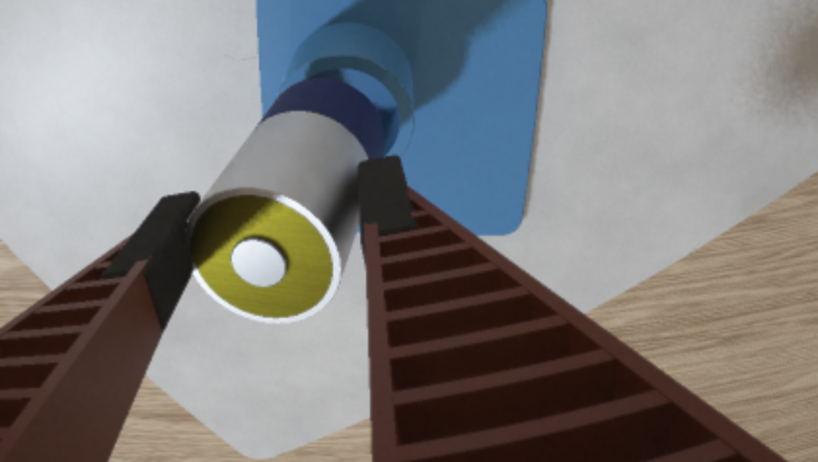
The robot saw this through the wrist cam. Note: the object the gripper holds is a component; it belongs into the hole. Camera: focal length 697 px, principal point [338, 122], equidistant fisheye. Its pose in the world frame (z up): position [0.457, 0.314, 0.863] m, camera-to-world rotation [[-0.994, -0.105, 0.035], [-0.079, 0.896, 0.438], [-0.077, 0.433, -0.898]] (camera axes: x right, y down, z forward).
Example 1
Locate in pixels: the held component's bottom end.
[325, 134]

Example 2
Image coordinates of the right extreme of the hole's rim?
[398, 132]

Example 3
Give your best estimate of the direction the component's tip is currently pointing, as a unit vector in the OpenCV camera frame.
[0.20, -0.40, 0.90]

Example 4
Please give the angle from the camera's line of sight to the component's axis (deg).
28

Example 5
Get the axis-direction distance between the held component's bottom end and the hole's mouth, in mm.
16.2

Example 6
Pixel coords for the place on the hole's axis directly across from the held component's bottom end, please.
[338, 147]

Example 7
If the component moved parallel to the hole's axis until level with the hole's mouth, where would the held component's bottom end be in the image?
[330, 109]

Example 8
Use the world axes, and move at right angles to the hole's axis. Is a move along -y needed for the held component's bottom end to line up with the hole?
No

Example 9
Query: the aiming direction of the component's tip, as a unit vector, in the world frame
[-0.12, 0.02, -0.99]

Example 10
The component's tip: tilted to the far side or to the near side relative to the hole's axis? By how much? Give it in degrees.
1° to the far side

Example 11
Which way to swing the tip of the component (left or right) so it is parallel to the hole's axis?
Left

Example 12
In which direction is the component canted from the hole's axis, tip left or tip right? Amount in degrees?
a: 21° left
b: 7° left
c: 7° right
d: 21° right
c

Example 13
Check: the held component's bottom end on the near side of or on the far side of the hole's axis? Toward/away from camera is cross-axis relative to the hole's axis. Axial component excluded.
Near side

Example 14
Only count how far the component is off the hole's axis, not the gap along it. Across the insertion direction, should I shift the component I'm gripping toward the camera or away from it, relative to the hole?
I should shift it away from the camera.

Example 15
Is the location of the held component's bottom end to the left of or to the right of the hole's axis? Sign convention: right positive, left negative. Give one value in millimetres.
-4.2

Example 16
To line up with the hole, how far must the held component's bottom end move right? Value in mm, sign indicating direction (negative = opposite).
4.2
